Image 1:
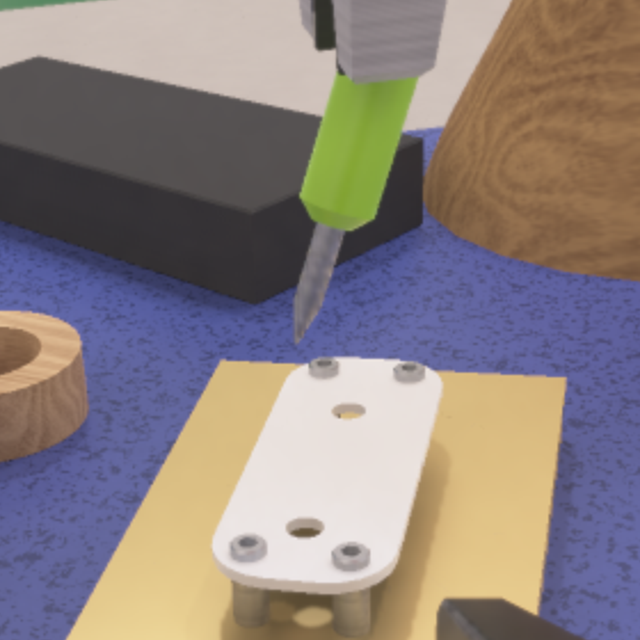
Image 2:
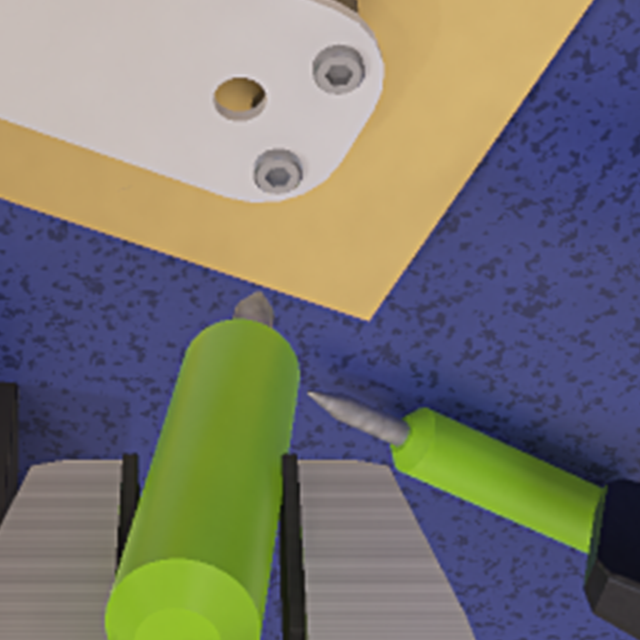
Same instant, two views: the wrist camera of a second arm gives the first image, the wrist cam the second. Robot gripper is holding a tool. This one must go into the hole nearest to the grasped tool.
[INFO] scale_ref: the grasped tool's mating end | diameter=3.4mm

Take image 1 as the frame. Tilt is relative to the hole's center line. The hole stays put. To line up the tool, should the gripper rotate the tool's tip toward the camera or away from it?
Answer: Rotate the tip 11° away from the camera.
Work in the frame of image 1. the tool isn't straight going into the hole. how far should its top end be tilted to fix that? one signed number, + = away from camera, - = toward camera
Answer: -11°
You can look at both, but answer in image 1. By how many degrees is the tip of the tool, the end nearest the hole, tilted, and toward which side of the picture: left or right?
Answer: 19° to the left
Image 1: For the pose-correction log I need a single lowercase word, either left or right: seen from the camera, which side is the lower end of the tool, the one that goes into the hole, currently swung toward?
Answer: left
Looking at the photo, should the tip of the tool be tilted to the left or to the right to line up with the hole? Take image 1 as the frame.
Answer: To the right.
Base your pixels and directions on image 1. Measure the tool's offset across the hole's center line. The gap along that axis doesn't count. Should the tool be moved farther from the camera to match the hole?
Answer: Yes
